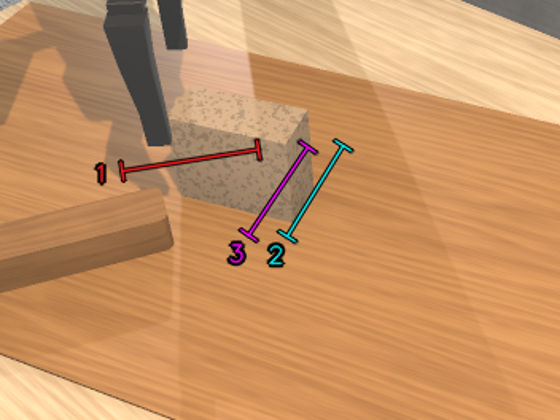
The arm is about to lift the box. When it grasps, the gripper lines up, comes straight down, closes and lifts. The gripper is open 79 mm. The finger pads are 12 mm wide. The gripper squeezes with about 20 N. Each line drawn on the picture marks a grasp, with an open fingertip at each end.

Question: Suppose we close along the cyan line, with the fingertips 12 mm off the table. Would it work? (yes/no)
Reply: no
